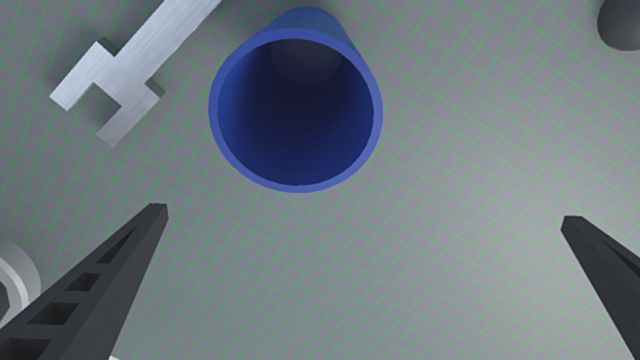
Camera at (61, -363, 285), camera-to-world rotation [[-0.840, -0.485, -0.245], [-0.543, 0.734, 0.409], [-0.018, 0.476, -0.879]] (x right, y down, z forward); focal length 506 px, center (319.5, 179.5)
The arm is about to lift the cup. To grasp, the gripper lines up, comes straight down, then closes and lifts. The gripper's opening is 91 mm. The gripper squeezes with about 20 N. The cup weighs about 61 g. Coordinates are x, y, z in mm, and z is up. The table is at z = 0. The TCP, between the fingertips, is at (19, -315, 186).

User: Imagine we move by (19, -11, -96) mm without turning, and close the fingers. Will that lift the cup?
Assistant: No
